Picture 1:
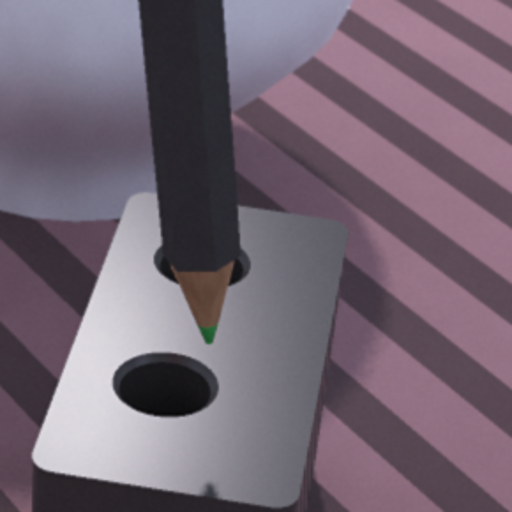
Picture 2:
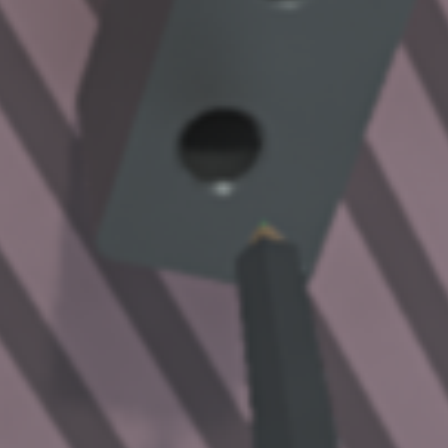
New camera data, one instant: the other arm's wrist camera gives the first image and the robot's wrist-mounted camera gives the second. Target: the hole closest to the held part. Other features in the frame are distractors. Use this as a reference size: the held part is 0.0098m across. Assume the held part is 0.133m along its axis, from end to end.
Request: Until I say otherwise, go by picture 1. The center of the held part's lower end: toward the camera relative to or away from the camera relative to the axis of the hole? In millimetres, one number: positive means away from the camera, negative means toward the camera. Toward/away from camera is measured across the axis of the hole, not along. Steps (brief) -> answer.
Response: Picture 1: leading end at (209, 342), hole at (165, 384)
Picture 2: leading end at (263, 227), hole at (221, 150)
Let g be the gap along the axis, d the offset away from picture 1's camera, and s the offset to the right in picture 1
s ≈ 5.3 mm
In picture 1 it looks 5.7 mm out along the axis: 0.79 g + 0.61 d - 0.01 s = 5.7
In picture 2 it looks 11.9 mm out along the axis: 0.5 g - 0.77 d + 0.41 s = 11.9
Solving: g = 11.3 mm, d = -5.3 mm
Final answer: -5.3

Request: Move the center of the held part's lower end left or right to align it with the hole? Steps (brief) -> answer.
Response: Leading end at (209, 342), hole at (165, 384)
Gap along the axis ≈ 11.3 mm
Pushed straight in, it lands at (202, 412)
Its miss has a component of 39.6 px right
Scale that way ≈ 7.55 px/mm
Offset = 39.6 / 7.55 = 5.2 mm
Final answer: Left

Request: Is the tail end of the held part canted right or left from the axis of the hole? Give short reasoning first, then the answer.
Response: Leading end at (209, 342)
30 mm back along its center line: (190, 125)
If it were straight, that would be at (228, 136)
The difference has a component of 38.0 px left
At about 8.51 px/mm, that's 38.0 / 8.51 = 4.5 mm
Its tail end leans asin(4.5 / 30) = 9° that way, so its leading end points right
Final answer: Left

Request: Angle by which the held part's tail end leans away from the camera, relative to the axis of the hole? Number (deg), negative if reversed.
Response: 5
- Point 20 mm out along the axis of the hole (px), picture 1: (174, 259)
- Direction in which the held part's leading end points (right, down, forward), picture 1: [0.08, 0.83, 0.55]
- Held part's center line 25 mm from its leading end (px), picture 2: (277, 314)
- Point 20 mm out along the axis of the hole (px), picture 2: (246, 222)
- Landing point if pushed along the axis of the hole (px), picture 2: (248, 186)
